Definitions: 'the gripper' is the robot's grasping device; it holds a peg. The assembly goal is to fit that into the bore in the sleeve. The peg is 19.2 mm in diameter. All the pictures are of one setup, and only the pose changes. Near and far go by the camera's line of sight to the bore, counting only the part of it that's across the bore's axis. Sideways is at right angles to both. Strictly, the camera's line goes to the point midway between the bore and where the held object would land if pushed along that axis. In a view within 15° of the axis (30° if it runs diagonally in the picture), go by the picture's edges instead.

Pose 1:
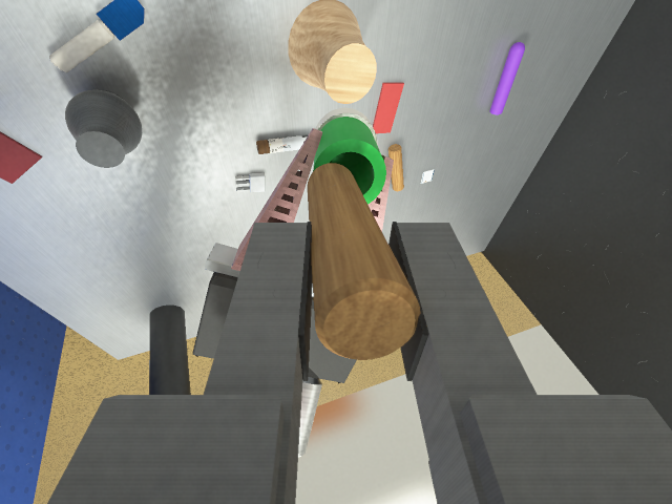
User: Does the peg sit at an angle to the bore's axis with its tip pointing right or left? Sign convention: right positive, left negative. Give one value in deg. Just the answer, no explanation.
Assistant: -5

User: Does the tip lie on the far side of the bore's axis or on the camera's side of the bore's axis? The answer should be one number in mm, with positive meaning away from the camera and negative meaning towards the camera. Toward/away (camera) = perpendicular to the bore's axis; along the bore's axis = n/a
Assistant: 2.7
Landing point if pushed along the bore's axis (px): [330, 185]

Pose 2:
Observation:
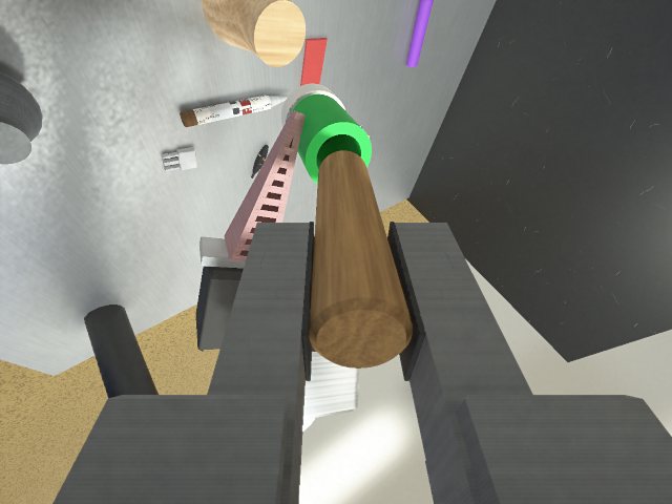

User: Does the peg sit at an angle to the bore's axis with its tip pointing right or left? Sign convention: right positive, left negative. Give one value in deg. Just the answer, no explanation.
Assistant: 9
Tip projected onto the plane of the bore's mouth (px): [333, 159]

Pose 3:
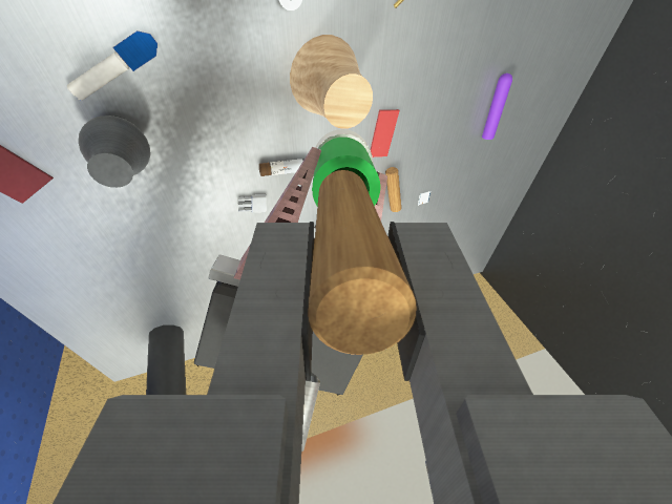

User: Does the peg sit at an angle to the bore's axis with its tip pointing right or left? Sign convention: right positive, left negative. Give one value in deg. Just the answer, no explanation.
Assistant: -1

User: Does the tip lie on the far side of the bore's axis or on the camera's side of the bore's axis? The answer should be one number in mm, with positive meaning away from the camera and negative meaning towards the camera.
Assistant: -1.4
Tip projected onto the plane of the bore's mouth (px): [341, 187]
